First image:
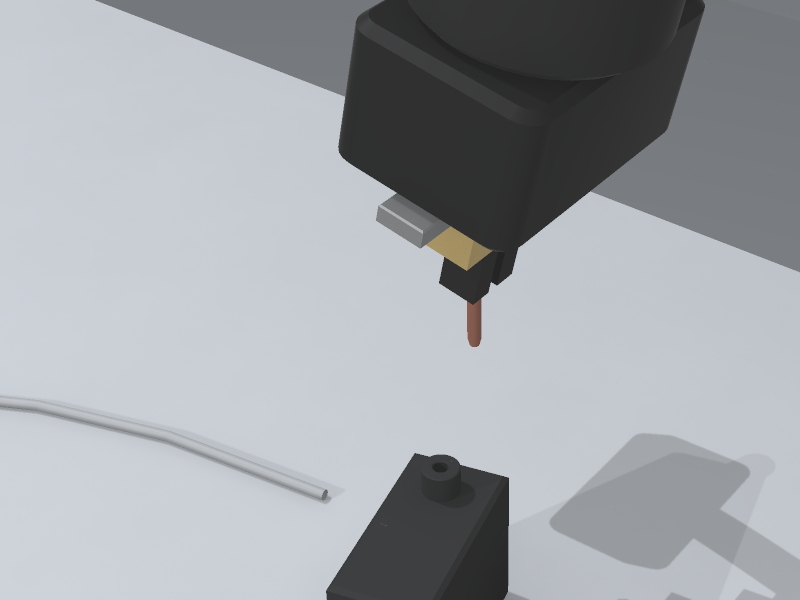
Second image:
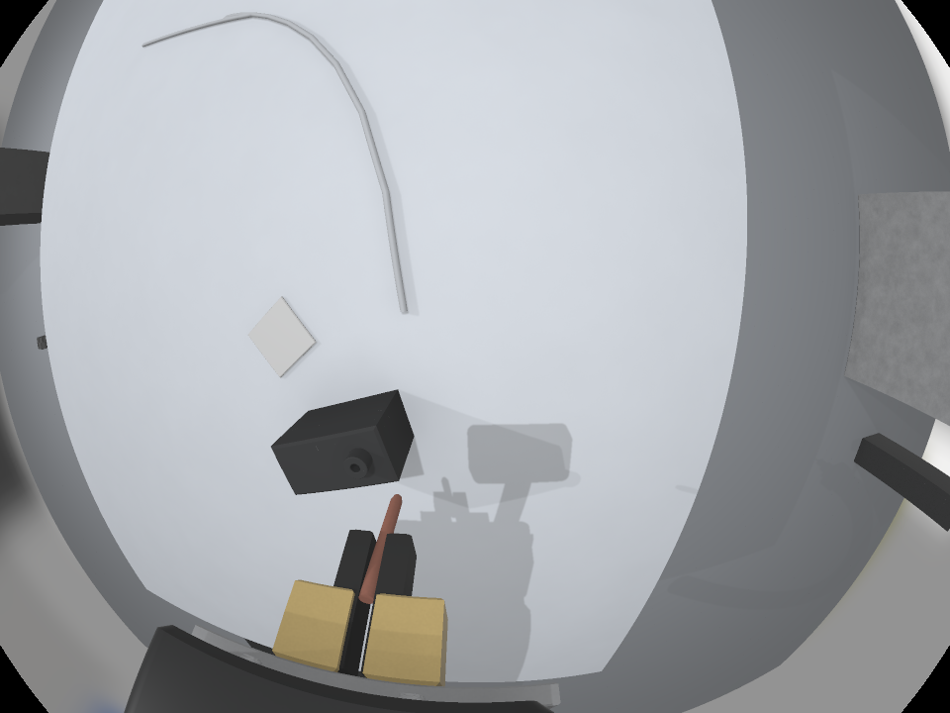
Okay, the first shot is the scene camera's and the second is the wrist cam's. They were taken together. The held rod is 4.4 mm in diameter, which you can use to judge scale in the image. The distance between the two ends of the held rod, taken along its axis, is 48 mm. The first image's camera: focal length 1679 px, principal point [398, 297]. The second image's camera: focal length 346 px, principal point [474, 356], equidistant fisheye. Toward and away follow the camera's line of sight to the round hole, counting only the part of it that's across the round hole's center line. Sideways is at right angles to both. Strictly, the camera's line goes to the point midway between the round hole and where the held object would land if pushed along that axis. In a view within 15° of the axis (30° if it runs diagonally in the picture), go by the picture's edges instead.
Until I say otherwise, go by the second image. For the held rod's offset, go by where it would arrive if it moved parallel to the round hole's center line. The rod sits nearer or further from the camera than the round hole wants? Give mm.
Nearer, 17.6 mm.
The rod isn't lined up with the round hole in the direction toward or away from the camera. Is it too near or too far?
Too near
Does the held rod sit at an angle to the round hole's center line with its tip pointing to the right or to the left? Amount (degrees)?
0°
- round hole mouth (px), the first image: [440, 466]
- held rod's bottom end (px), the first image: [474, 344]
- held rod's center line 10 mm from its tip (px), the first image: [474, 317]
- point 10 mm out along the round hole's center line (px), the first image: [440, 441]
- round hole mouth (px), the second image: [355, 468]
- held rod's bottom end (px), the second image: [397, 497]
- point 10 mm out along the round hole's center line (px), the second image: [348, 480]
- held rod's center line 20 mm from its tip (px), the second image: [386, 533]
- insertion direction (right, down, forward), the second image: [0.00, -0.25, 0.97]
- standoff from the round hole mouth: 27.2 mm
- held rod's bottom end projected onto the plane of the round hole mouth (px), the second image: [409, 459]
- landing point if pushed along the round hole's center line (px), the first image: [475, 413]
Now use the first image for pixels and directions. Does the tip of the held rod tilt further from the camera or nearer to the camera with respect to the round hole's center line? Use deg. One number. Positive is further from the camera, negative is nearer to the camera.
0
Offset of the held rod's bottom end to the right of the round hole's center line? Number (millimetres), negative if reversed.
10.8
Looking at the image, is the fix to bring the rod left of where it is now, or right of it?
The fix is to bring it left.
